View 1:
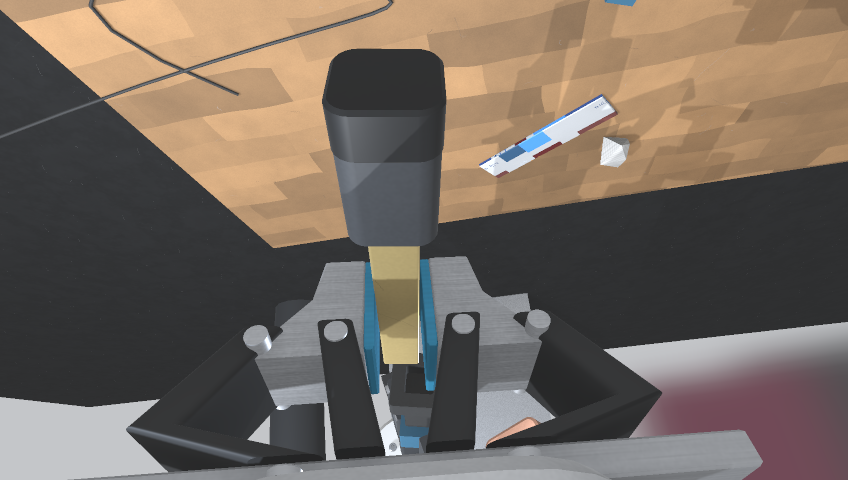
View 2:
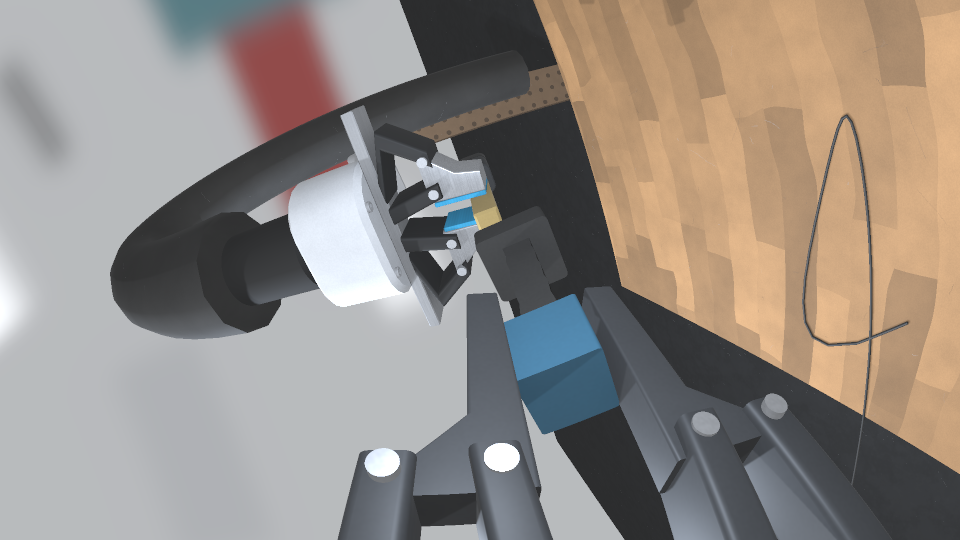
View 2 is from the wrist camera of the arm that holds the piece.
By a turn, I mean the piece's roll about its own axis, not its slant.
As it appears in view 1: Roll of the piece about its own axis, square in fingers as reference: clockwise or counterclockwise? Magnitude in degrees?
clockwise, 24°

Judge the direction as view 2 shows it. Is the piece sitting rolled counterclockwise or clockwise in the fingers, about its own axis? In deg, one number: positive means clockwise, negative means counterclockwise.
-24

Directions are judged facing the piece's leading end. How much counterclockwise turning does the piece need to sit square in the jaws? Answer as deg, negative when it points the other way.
24
